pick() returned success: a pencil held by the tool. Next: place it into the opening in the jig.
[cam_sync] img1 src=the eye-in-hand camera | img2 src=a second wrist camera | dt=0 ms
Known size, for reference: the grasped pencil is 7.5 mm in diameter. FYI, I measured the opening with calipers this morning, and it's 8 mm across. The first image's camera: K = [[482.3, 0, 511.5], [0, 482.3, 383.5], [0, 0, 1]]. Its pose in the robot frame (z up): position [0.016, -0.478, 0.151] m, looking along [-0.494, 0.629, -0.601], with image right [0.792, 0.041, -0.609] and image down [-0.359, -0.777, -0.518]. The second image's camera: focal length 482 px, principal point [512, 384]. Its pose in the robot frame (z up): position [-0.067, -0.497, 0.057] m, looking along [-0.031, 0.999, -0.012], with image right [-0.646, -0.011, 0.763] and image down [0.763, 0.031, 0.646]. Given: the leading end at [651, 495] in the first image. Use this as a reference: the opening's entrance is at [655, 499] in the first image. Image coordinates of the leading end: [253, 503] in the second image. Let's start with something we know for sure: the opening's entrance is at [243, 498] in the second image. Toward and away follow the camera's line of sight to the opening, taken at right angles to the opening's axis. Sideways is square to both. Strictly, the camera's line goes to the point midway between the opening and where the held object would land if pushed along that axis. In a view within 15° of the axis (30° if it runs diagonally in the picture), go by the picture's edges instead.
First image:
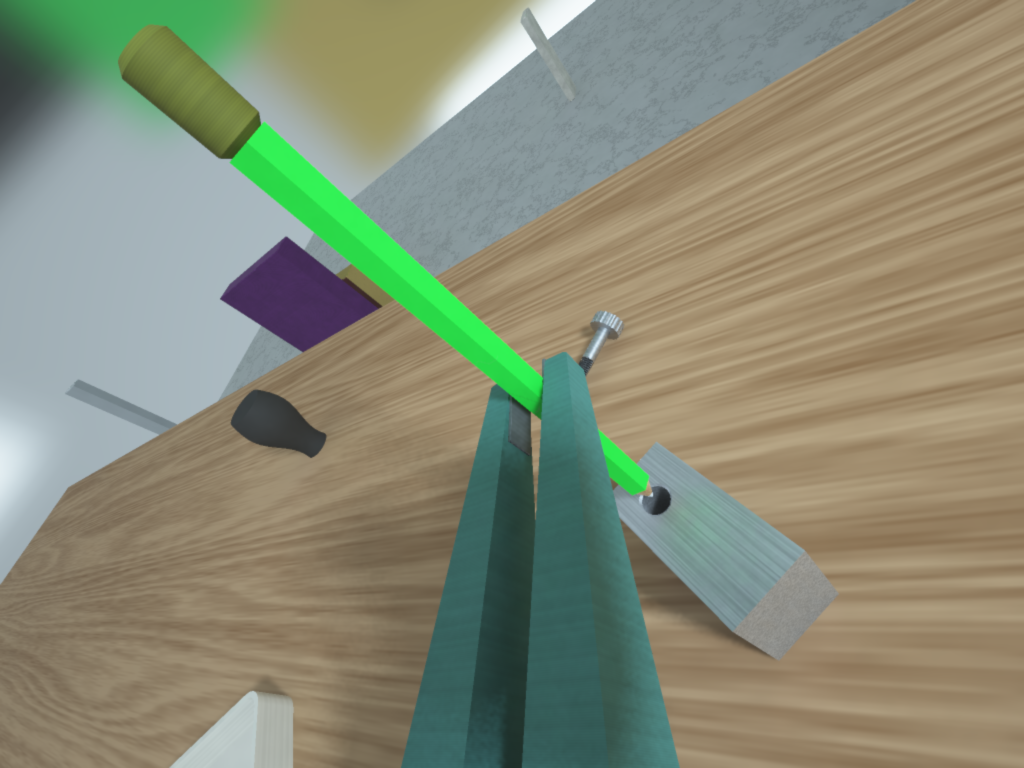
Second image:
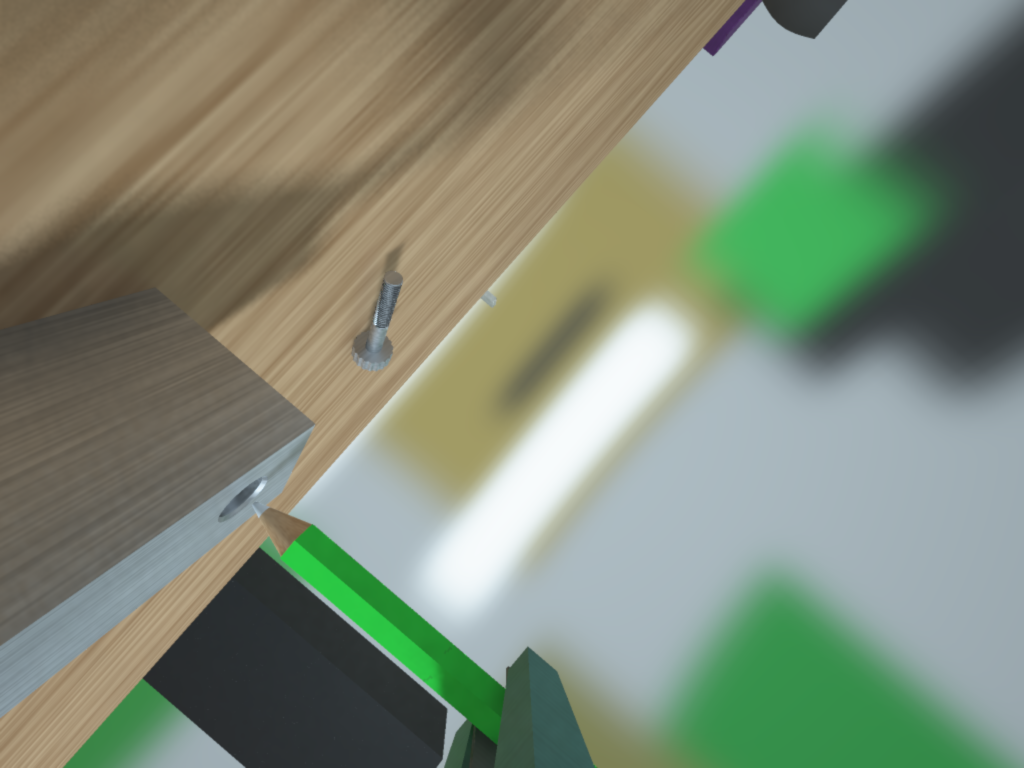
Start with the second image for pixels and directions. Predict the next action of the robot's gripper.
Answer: It's lined up and straight, so slide it straight in.
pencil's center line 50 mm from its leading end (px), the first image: [544, 401]
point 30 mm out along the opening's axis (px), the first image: [598, 450]
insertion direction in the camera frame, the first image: [0.61, 0.52, 0.60]
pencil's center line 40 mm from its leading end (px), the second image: [445, 667]
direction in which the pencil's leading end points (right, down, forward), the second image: [-0.76, -0.65, 0.01]
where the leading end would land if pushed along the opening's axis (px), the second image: [246, 497]
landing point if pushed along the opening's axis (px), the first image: [654, 497]
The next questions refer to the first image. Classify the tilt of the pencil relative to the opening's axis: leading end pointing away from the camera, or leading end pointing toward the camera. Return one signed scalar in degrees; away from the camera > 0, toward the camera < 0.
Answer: 0
